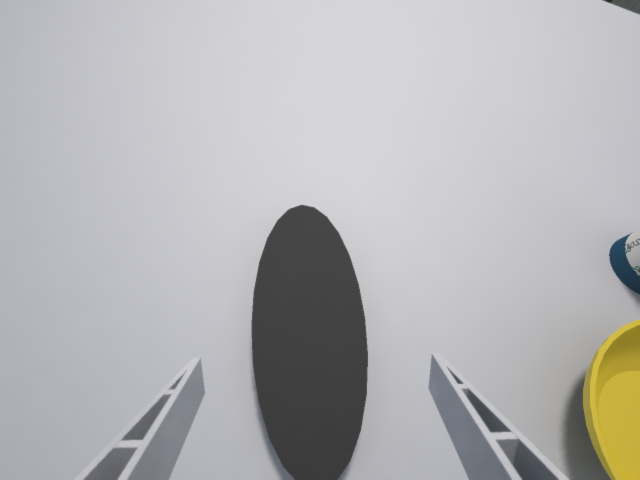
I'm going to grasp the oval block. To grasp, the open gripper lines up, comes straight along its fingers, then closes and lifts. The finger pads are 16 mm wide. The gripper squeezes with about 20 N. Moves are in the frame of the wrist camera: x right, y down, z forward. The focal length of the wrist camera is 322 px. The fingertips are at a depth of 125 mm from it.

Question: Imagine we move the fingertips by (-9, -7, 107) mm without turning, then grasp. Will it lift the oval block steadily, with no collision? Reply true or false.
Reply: true
